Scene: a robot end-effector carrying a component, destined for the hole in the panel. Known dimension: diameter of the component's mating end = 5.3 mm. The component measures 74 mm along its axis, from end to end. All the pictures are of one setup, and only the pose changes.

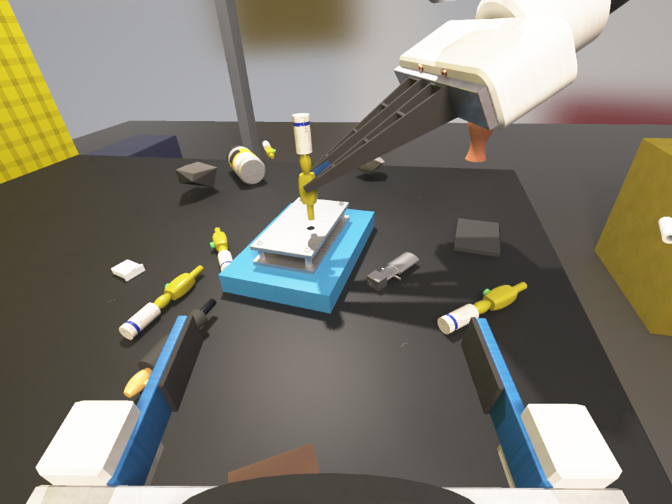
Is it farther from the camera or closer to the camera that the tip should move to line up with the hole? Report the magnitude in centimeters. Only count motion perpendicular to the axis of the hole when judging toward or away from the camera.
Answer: 0.49 cm farther
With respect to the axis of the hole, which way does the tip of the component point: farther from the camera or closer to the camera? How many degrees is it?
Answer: 2.7° closer
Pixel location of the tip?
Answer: [311, 219]
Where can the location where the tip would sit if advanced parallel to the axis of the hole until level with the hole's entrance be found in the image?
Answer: [312, 231]

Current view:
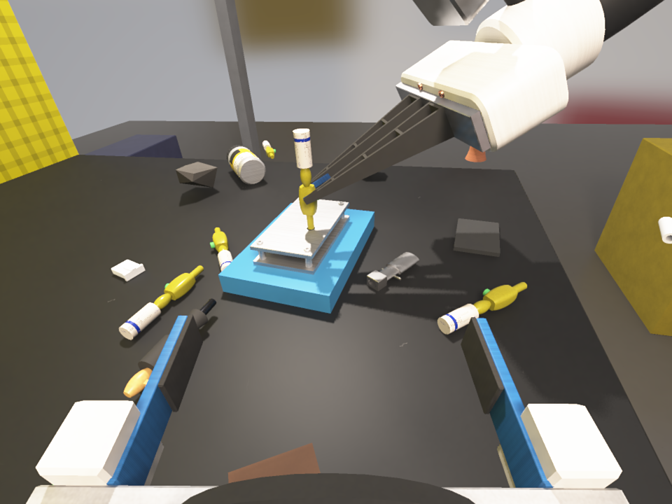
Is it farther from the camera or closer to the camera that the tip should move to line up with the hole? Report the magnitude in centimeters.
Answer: 0.02 cm farther
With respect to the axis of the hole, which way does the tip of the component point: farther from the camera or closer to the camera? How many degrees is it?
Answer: 0.2° farther
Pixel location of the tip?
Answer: [311, 228]
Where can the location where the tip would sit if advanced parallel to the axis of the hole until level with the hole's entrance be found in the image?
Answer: [311, 228]

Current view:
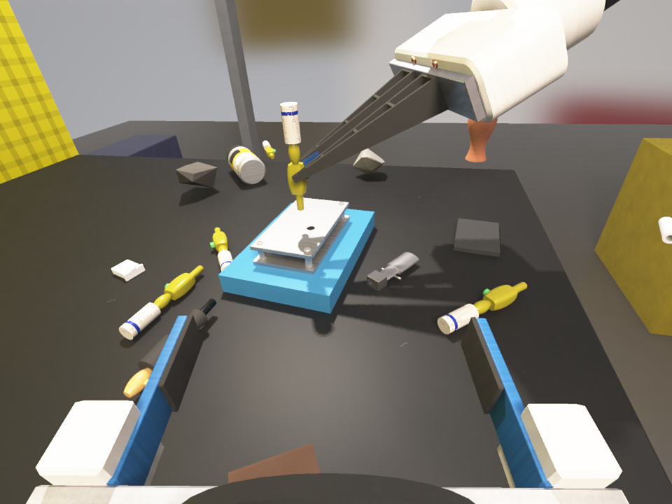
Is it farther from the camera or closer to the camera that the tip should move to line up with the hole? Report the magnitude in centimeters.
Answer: 0.02 cm farther
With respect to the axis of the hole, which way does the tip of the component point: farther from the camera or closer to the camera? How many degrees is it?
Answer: 0.0°
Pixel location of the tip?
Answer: [300, 209]
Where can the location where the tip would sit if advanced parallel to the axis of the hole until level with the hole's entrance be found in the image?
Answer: [303, 229]
